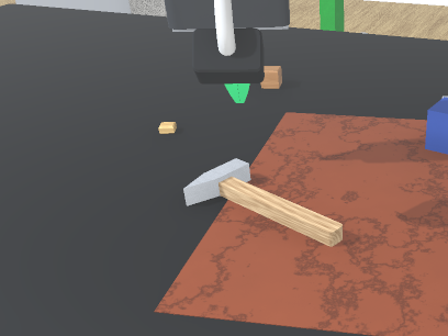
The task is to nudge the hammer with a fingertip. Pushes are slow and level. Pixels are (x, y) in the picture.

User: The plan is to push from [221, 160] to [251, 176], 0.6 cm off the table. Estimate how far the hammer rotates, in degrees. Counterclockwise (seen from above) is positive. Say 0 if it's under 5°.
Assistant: -33
